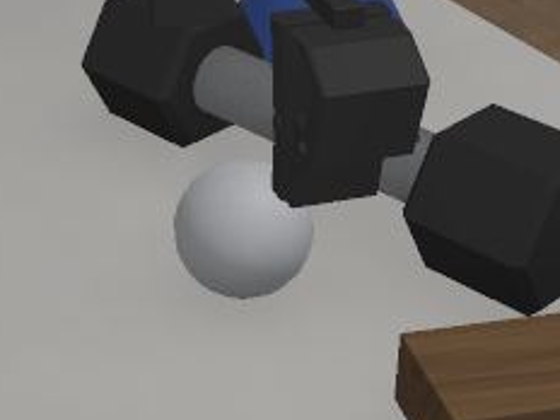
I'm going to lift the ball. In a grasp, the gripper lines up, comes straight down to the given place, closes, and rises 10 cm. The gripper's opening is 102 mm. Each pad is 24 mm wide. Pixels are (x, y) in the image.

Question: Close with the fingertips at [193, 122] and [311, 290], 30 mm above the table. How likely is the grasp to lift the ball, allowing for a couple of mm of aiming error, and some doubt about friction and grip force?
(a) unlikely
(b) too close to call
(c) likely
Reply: b
